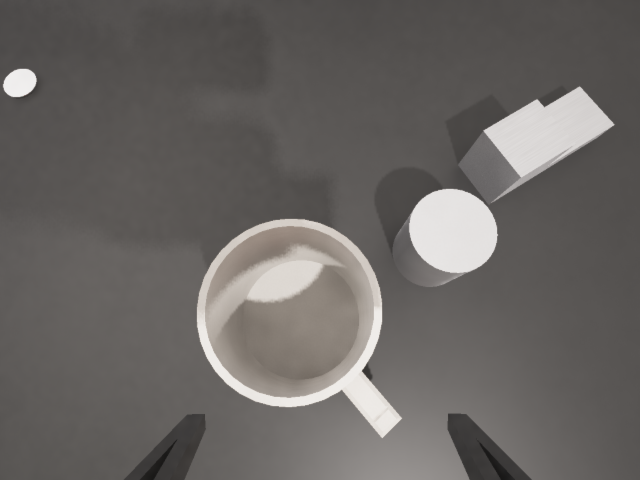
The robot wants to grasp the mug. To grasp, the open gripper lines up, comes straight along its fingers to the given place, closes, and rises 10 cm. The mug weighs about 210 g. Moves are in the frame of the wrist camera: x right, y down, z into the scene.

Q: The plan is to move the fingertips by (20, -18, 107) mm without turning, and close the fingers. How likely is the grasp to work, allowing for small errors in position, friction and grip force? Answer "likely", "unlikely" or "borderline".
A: likely

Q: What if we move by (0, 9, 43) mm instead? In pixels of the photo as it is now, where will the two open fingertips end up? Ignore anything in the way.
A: (238, 393) and (410, 393)

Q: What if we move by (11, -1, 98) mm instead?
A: (282, 332) and (408, 332)

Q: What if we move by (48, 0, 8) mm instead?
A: (378, 409) and (605, 408)
